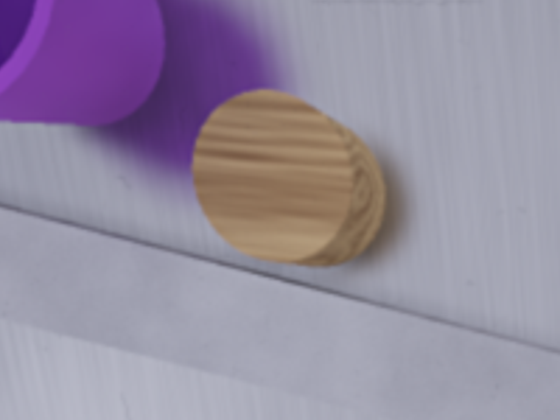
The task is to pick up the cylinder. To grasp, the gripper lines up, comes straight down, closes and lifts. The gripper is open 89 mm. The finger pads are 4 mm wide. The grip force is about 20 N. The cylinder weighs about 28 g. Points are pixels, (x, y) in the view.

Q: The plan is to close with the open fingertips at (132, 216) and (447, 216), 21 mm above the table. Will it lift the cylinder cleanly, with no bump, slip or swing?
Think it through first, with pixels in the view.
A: Way in: clear.
The fingers overlap it by 12 mm from their tips.
Width at the pads: 40 mm
Once gripped, the pads press on it about 10° from head-on.
Weight: about 28 g
Center of mass: (294, 185), 8 mm horizontally from the middle of where it's gripped
The pads can hold that.
Answer: Yes.
